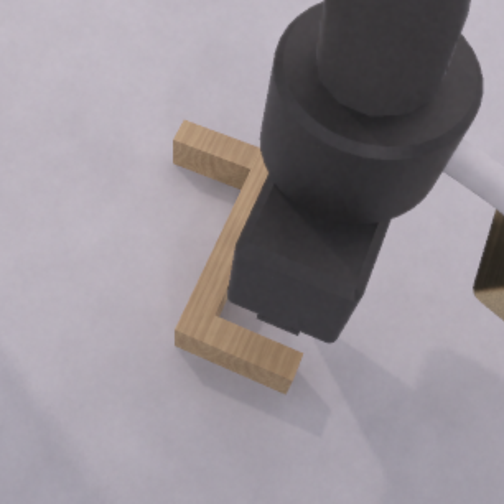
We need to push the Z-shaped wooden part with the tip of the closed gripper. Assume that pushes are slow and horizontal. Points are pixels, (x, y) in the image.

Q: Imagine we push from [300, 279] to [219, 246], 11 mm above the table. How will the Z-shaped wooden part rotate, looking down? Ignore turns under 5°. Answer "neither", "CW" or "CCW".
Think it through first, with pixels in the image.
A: In the image, it goes mostly left.
The center of mass is at [232, 249].
The push's line passes through the center of mass.
Pushing left, through the center of mass, slides it with almost no turn.
Answer: neither
